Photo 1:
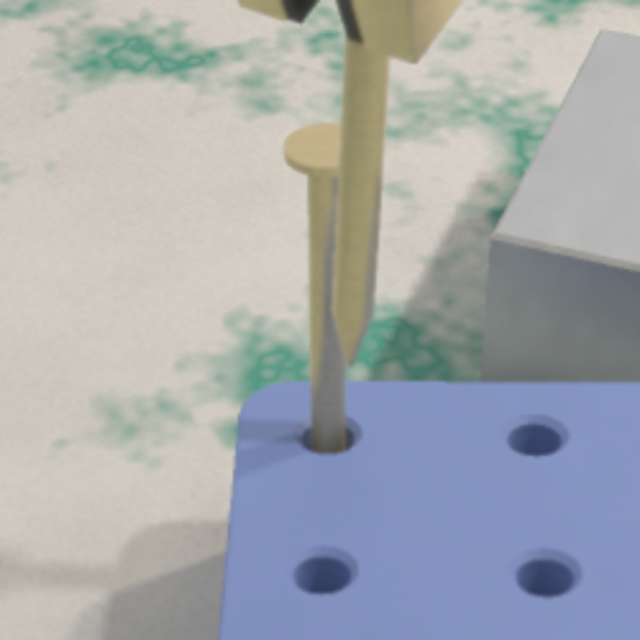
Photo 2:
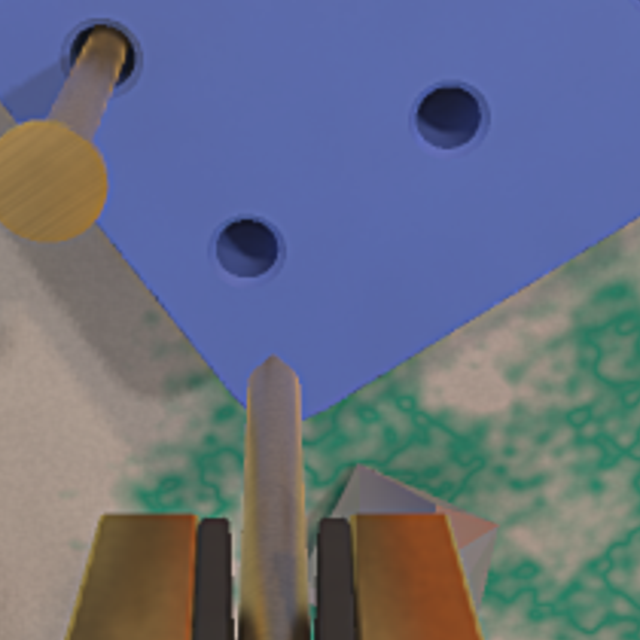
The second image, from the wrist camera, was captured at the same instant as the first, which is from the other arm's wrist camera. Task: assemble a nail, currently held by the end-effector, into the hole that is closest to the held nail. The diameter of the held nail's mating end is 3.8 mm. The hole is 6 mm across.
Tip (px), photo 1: (350, 365)
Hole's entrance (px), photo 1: (322, 569)
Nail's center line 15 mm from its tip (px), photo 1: (358, 217)
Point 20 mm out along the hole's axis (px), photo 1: (321, 410)
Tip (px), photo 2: (273, 357)
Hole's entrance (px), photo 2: (246, 252)
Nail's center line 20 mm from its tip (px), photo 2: (273, 470)
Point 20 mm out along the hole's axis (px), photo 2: (242, 341)
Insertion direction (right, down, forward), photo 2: [0.00, -0.38, 0.93]
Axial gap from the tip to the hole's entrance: 26 mm
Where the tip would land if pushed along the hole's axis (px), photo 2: (273, 240)
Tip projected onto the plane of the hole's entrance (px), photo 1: (349, 573)

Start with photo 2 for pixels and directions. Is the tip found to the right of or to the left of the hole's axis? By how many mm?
2 mm right

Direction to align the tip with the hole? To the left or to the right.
Left

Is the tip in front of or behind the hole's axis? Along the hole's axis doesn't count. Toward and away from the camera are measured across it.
In front

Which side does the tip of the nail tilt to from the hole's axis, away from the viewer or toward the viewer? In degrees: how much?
4 degrees away

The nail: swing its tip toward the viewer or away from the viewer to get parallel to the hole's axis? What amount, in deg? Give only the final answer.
4 degrees toward

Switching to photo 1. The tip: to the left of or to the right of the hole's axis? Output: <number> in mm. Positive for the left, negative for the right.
-3

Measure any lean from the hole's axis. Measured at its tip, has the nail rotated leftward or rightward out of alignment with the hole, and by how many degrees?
Leftward, 2°

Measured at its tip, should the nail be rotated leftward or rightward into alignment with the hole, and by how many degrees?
Rightward, 2°
